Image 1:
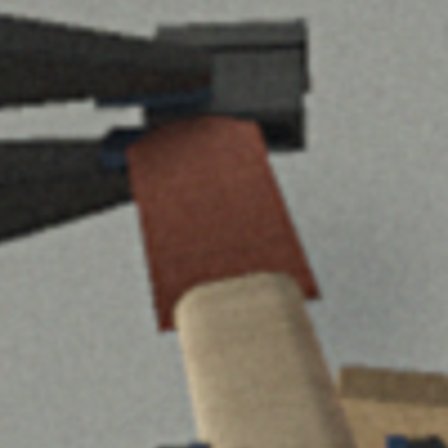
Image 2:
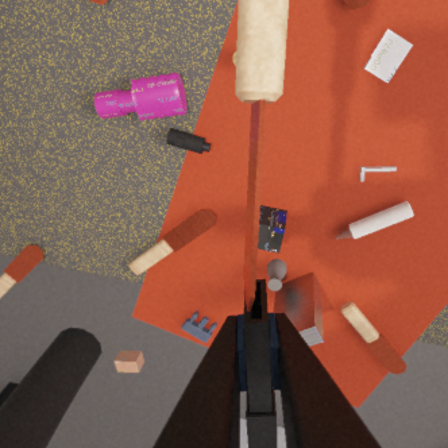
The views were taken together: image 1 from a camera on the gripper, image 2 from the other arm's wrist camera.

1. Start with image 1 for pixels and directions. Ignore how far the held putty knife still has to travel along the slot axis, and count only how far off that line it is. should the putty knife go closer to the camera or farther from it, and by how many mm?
farther from the camera, 1.4 mm
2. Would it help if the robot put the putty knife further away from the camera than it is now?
Yes
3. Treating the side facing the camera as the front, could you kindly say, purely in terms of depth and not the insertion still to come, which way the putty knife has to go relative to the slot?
Toward the back
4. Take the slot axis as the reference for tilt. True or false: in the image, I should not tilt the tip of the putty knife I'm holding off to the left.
True
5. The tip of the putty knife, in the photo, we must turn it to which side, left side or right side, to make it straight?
right
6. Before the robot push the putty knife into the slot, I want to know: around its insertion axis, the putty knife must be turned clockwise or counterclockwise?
Clockwise
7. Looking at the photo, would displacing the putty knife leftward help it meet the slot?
No
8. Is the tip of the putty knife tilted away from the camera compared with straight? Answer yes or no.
no
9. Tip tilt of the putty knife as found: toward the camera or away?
As found, the tip is tilted 3.7° toward the camera.
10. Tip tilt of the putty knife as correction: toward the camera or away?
As correction, the tip should be tilted 3.7° away from the camera.
